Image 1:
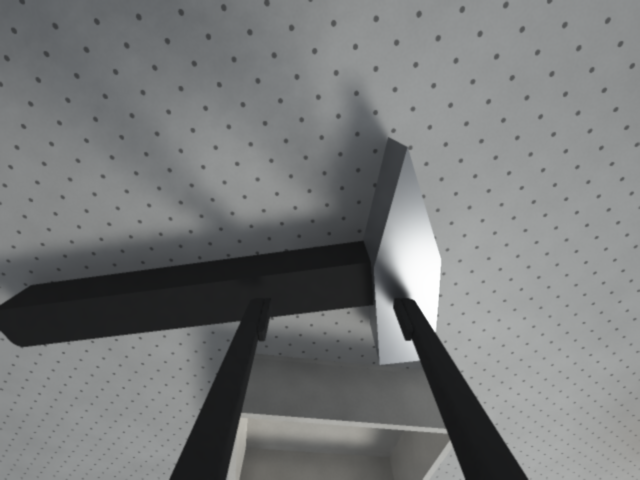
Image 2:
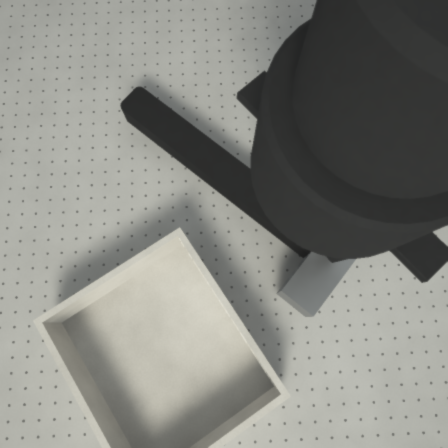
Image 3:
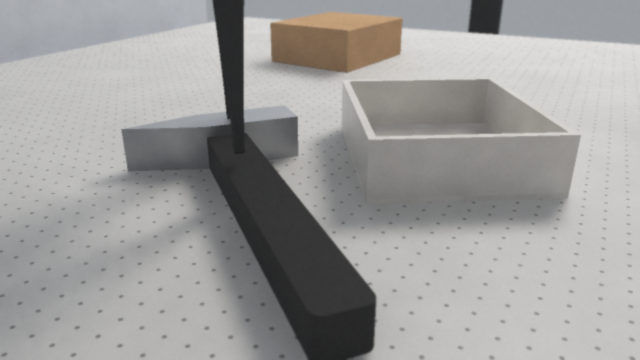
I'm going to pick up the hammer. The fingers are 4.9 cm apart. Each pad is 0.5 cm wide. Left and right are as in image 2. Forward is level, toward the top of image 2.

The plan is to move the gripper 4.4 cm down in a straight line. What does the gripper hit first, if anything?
The hammer
